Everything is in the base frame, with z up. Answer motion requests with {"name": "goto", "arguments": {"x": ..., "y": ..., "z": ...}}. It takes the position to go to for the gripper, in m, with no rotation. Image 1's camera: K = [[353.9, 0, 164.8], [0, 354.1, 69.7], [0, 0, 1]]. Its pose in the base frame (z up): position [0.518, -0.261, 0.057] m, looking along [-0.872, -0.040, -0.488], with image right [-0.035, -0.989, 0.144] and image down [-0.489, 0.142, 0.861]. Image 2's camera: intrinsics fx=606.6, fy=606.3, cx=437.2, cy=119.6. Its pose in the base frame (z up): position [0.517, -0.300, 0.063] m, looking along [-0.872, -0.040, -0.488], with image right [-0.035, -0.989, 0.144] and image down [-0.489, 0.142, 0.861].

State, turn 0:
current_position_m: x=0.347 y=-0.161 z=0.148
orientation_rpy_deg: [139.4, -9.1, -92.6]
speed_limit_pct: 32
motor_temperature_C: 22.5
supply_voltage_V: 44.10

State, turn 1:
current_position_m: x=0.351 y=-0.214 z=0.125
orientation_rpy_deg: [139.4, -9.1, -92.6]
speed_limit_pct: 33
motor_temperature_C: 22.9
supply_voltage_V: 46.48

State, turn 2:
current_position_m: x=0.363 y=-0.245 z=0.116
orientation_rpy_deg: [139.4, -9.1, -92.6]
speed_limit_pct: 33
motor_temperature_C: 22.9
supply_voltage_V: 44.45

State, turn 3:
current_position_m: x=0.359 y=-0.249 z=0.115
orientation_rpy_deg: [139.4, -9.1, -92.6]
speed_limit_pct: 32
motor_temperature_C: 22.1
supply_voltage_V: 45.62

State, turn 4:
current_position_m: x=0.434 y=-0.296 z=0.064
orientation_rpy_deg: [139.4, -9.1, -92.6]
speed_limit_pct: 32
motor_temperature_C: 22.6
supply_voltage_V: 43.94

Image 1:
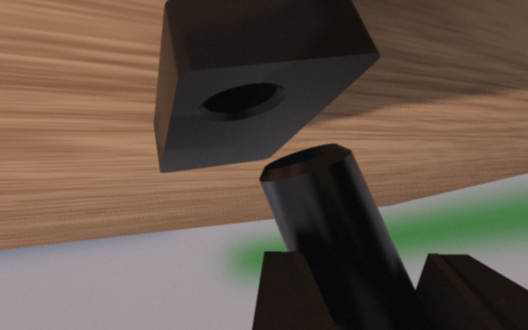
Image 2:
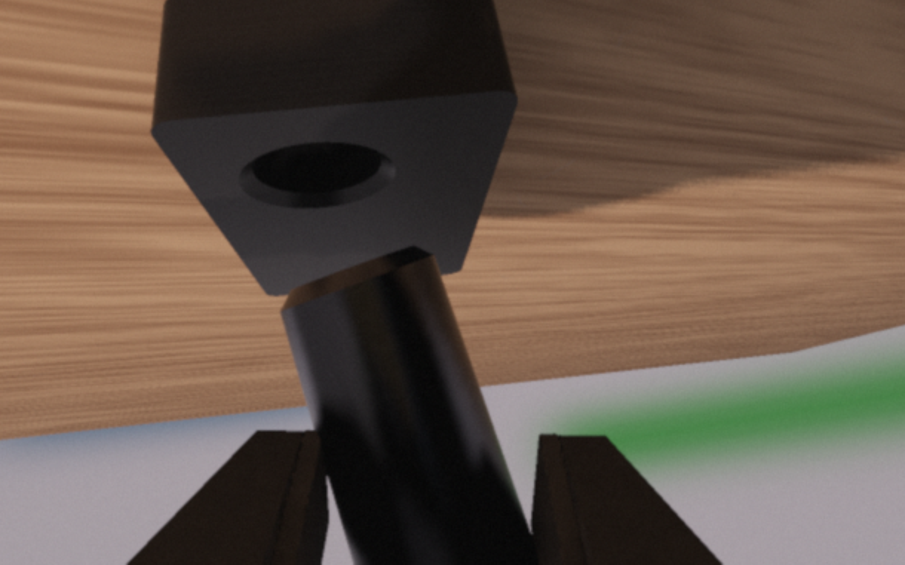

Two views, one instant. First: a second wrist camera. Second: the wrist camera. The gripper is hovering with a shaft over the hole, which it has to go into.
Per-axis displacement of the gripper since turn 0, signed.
x=0.087 y=-0.135 z=-0.084

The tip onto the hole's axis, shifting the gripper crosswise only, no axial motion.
{"name": "goto", "arguments": {"x": 0.422, "y": -0.290, "z": 0.064}}
